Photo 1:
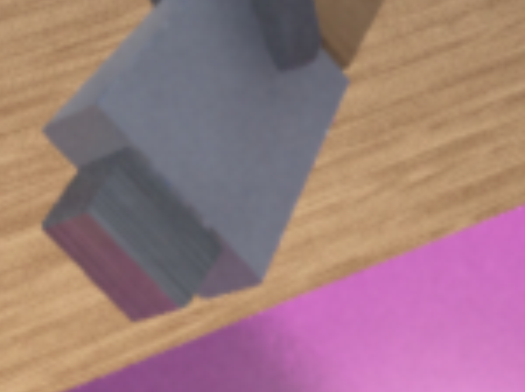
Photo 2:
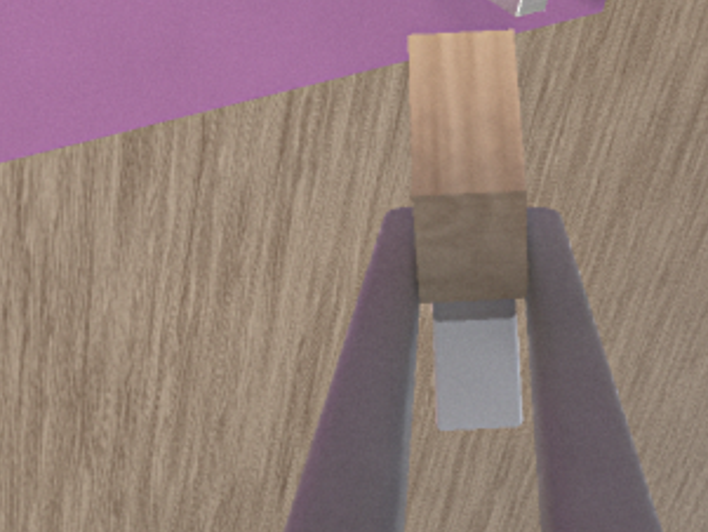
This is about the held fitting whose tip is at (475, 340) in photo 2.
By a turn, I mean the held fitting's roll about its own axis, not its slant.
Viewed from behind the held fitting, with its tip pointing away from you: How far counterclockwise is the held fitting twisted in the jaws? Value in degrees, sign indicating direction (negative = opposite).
3
